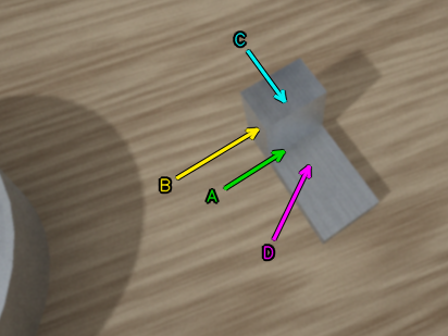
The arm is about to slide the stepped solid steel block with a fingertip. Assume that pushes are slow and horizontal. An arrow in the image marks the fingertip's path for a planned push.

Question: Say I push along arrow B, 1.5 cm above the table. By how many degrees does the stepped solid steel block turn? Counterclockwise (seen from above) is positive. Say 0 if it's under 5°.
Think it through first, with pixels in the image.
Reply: The push goes from (177, 177) to (257, 129).
In the image, it goes mostly right.
The center of mass is at (297, 138).
The push's line passes above the center of mass.
Pushing right, above the center of mass, turns it clockwise.
Answer: -11
